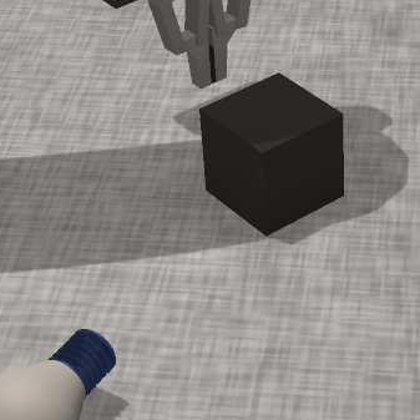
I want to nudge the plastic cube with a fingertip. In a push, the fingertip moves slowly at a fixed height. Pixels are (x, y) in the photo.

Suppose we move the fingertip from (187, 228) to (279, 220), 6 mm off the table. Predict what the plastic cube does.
It slides, and turns counterclockwise by about 45° (seen from above).
